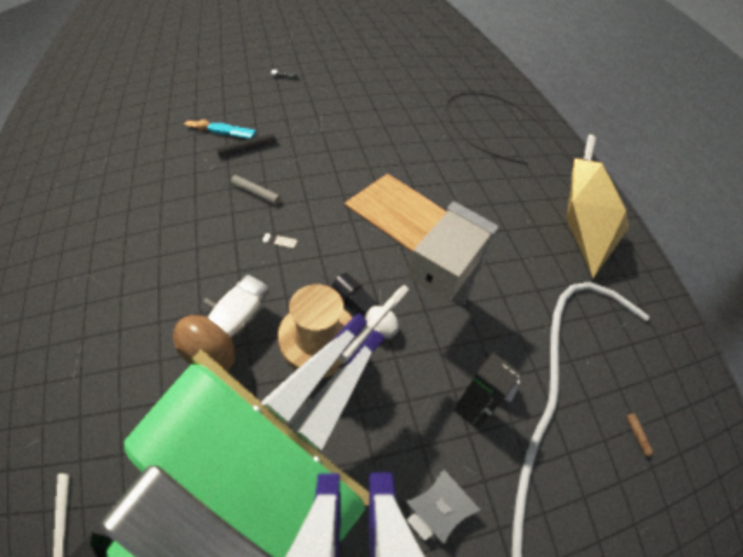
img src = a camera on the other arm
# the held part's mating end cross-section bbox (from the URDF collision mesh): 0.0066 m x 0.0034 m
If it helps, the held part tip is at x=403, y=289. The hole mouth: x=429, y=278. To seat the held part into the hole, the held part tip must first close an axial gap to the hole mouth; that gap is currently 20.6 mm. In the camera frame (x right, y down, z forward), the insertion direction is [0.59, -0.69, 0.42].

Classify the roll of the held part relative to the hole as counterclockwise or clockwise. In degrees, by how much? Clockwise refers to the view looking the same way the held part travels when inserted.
Unclear from this view: probably between 43° clockwise and 19° counterclockwise. A closer look or another angle would help.
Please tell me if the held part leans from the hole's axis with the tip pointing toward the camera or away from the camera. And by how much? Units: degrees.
Away, 4°
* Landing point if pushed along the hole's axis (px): x=423, y=266
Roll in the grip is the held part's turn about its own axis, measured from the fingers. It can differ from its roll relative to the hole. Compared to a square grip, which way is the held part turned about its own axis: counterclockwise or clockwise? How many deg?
Unclear from this view: somewhere between 25° clockwise and 37° counterclockwise. I'd look again from closer, or from another side.
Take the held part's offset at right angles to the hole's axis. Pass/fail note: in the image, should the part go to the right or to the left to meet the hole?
To the right
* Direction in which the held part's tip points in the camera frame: [0.58, -0.65, 0.49]
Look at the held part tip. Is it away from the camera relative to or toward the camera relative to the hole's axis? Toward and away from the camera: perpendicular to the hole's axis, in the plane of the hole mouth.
Toward
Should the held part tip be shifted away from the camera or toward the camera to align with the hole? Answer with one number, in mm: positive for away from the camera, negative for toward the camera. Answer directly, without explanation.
5.1
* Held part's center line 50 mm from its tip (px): x=350, y=349
